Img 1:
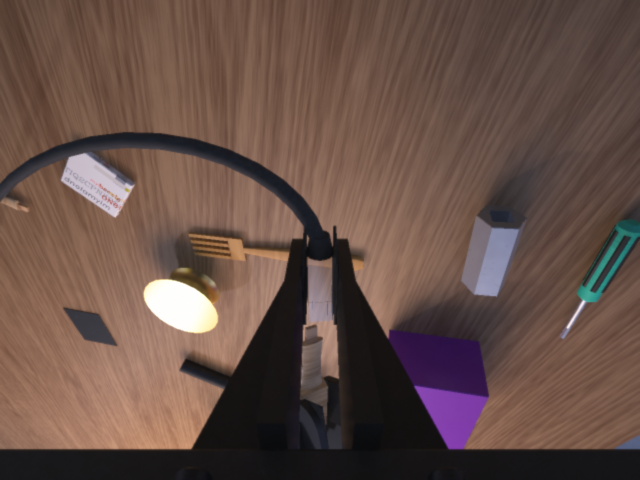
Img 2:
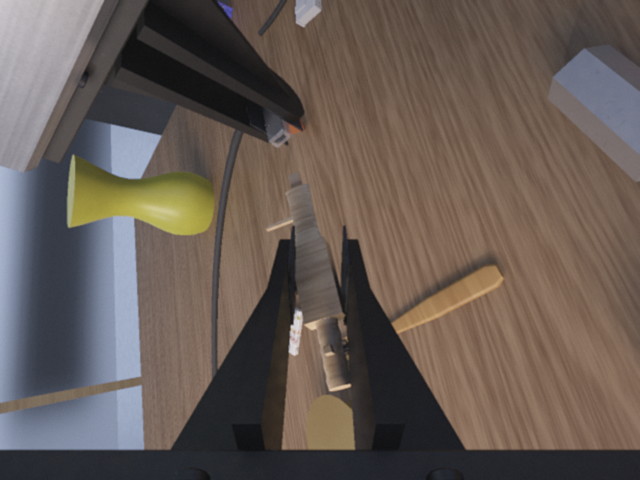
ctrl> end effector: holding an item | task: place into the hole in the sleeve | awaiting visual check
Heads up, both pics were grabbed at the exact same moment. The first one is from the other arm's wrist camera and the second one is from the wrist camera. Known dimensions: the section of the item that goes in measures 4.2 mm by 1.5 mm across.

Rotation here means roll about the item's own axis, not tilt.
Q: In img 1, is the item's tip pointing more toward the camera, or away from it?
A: toward
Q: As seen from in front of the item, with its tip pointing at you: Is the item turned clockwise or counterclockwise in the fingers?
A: clockwise
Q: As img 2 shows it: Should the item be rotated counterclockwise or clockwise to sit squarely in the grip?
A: clockwise
